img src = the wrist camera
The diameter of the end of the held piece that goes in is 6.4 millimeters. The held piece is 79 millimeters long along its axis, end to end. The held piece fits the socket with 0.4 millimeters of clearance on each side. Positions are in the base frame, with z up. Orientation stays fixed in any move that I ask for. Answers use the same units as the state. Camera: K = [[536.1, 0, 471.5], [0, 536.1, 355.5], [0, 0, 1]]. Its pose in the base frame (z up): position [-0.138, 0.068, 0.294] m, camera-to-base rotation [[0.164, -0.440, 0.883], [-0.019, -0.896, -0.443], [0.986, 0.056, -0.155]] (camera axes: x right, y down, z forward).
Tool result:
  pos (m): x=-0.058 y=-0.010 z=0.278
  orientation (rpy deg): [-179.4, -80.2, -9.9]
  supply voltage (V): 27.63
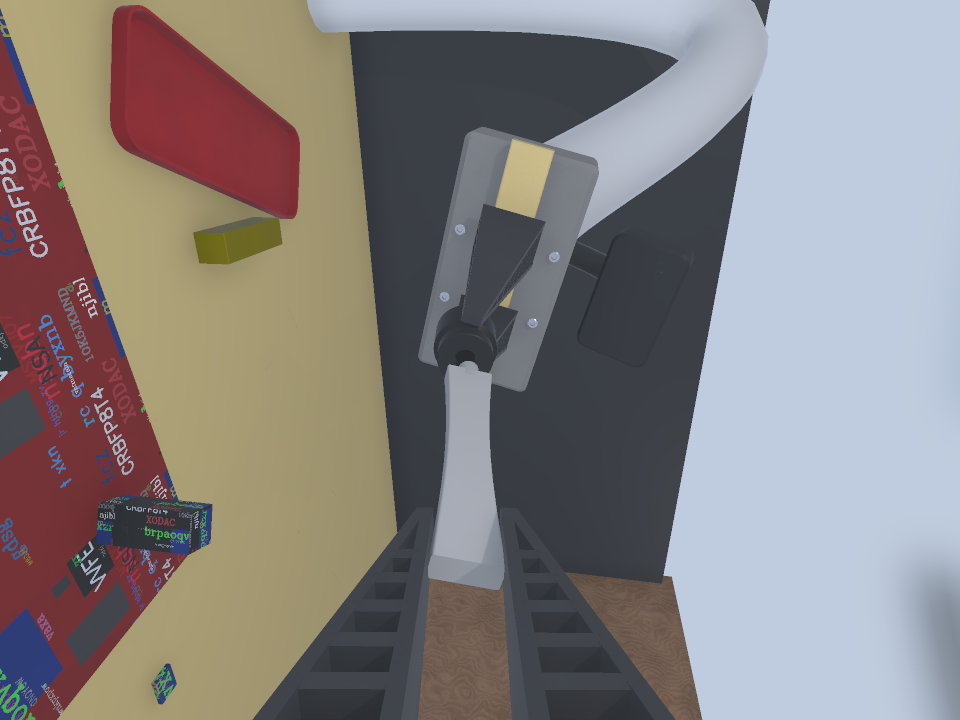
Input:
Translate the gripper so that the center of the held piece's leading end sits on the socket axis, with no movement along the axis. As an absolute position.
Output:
x=-0.058 y=-0.012 z=0.277
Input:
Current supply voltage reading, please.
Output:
27.63 V
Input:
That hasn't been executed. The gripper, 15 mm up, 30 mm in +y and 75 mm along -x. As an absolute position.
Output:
x=-0.133 y=0.020 z=0.293
